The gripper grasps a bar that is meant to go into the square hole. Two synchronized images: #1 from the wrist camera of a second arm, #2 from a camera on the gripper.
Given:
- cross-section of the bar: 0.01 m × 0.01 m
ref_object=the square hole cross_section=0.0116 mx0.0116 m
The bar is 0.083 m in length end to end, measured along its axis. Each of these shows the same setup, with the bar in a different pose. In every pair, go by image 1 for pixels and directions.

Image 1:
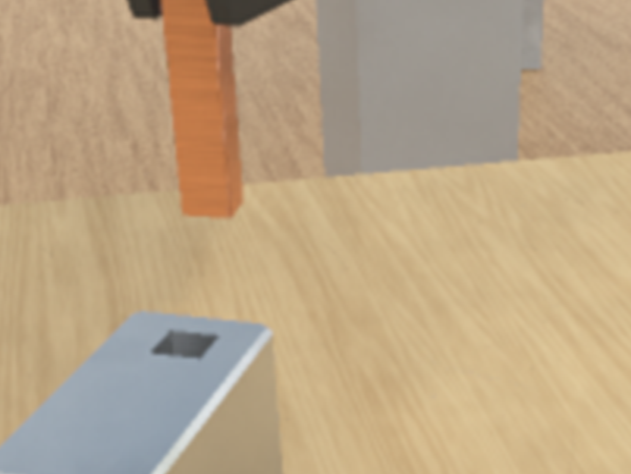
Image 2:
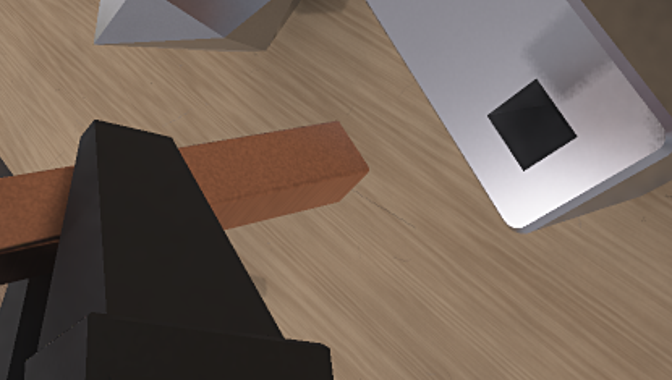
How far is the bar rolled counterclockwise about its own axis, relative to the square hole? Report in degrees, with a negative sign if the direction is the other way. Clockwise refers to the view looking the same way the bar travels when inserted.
5

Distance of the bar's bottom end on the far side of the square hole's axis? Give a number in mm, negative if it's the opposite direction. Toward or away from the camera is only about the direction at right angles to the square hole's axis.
-9.4

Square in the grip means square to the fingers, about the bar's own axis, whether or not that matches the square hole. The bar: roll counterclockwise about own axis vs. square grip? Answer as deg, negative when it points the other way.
10
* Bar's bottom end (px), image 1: (213,207)
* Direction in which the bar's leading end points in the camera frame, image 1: [-0.02, 0.82, 0.57]

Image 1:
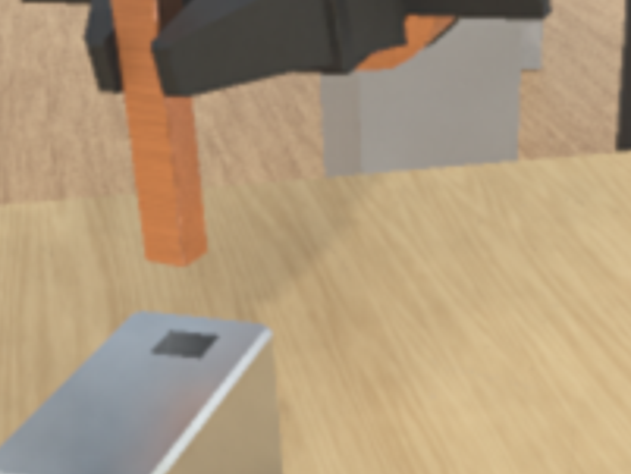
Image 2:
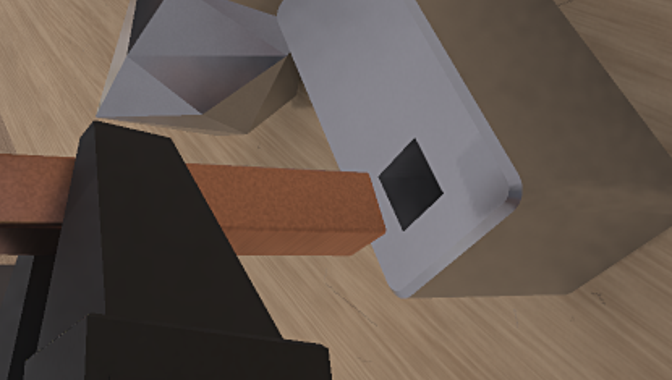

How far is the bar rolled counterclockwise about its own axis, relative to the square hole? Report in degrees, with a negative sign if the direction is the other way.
-9

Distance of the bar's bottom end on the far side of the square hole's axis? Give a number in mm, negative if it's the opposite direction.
9.2

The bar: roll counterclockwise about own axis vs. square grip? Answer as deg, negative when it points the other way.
2
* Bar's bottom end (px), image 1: (177,255)
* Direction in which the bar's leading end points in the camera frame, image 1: [-0.01, 0.82, 0.57]
